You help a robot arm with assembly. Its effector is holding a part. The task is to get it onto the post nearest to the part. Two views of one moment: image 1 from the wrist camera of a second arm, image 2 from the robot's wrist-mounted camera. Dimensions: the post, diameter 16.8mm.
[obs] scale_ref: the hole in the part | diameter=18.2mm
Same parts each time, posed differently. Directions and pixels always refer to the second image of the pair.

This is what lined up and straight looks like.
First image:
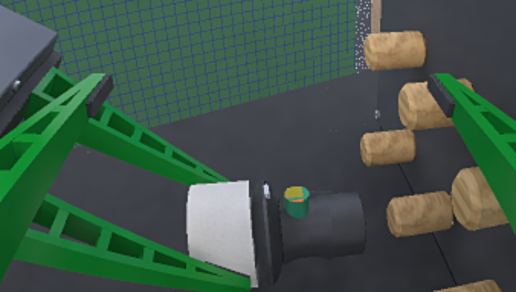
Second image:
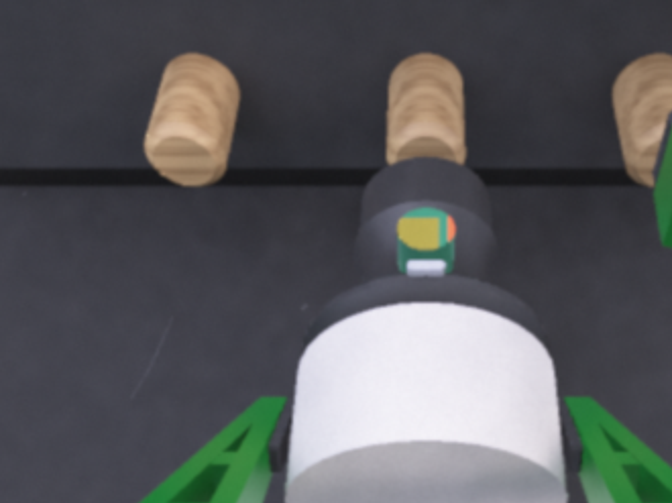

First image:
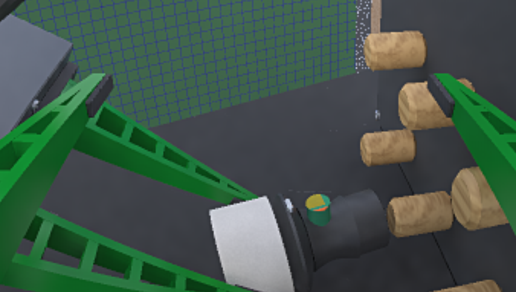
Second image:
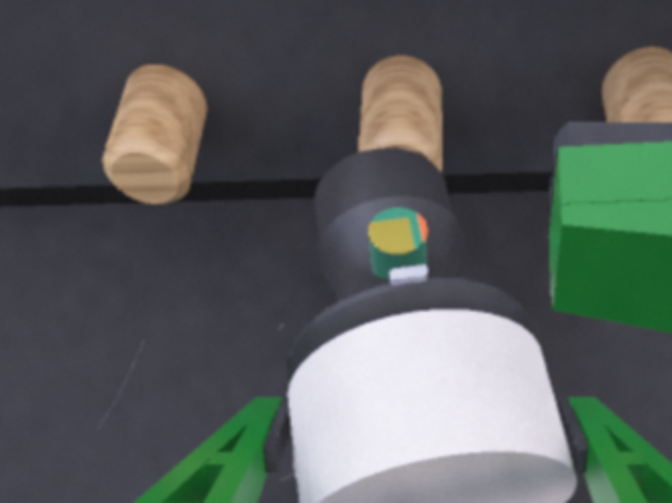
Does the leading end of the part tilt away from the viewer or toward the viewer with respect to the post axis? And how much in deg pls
4° toward

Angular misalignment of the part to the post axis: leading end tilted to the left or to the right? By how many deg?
10° left

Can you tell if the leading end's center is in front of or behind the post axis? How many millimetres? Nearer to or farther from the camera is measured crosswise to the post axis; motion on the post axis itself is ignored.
3 mm behind
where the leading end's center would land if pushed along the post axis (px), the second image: [381, 181]

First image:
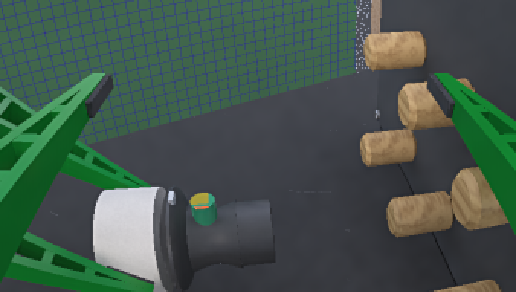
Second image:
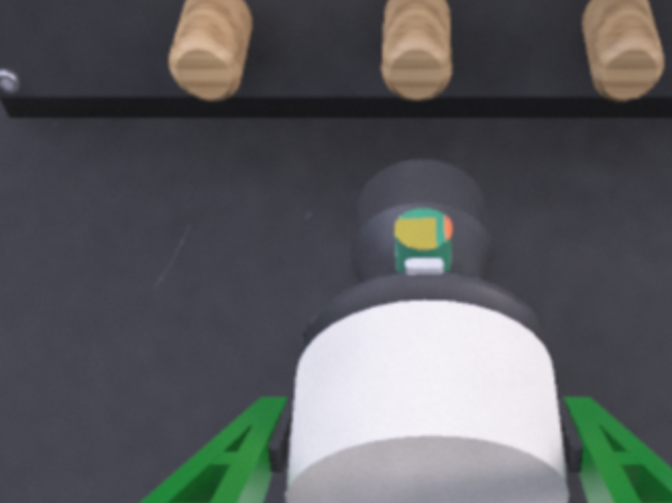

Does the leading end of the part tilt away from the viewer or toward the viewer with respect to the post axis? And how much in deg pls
0°

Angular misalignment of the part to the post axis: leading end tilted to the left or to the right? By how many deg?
1° left

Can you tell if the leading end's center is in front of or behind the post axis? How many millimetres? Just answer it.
2 mm in front
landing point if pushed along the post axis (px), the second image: [422, 66]

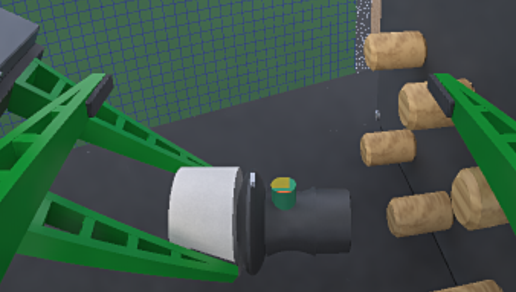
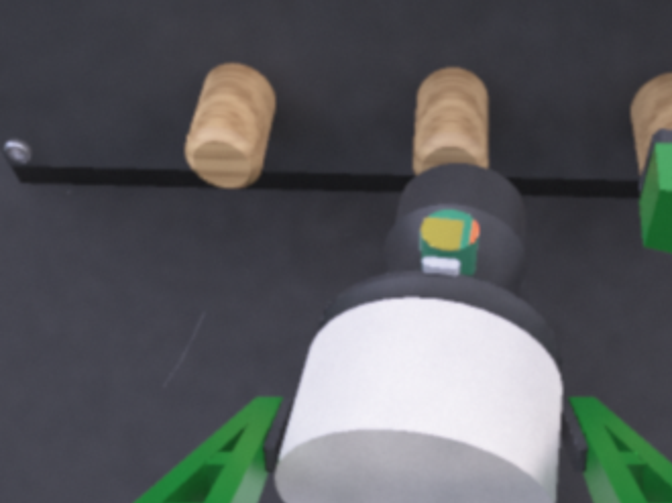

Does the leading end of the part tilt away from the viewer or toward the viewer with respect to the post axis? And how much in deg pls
1° away

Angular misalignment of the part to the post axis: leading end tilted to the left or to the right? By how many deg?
6° right

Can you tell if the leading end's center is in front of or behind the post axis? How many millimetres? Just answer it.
5 mm in front
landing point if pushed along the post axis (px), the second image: [463, 152]

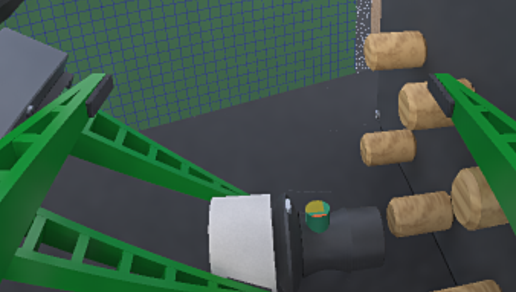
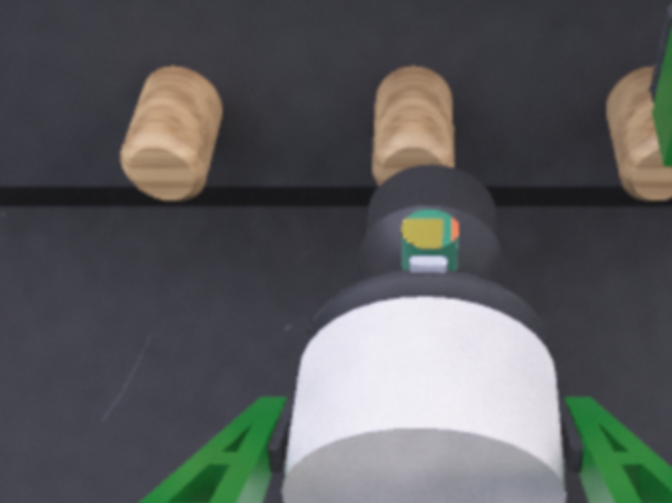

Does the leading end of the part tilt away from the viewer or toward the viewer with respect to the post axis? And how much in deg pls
0°

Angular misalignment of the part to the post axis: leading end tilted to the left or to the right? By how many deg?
1° right

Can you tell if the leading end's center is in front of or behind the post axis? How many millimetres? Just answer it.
6 mm behind
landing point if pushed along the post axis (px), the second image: [431, 197]

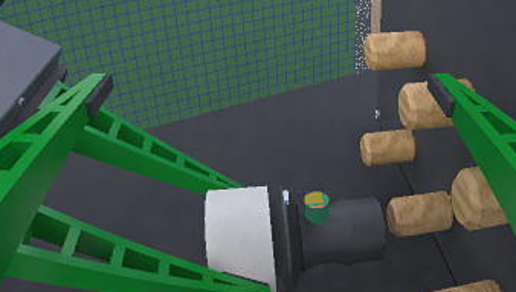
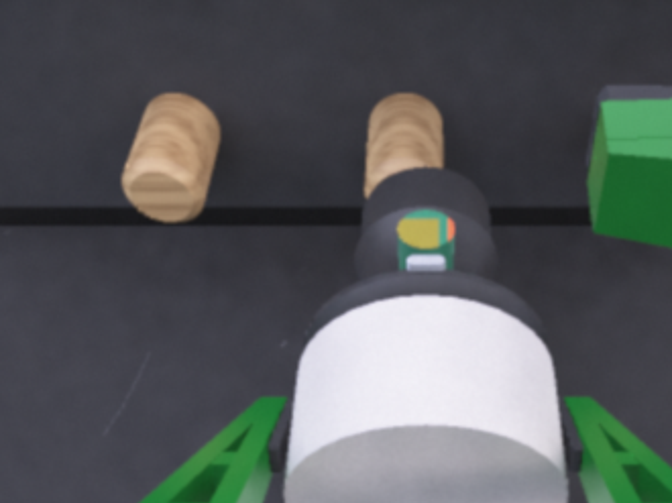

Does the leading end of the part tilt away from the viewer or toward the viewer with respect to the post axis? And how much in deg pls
0°

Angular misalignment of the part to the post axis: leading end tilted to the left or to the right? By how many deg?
0°
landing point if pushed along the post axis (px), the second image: [425, 197]
